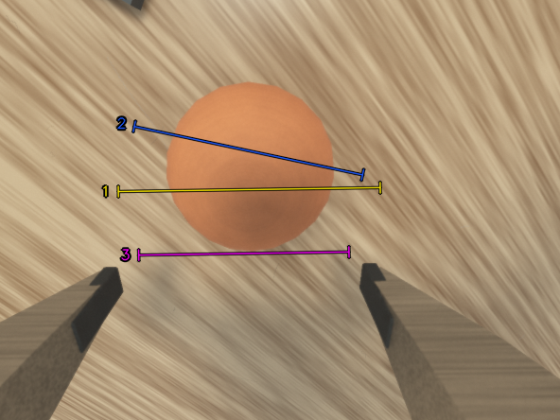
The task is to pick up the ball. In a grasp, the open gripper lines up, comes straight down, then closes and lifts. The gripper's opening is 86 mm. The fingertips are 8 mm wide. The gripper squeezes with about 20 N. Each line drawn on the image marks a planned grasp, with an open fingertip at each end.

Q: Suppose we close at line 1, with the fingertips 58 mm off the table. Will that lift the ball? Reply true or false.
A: false
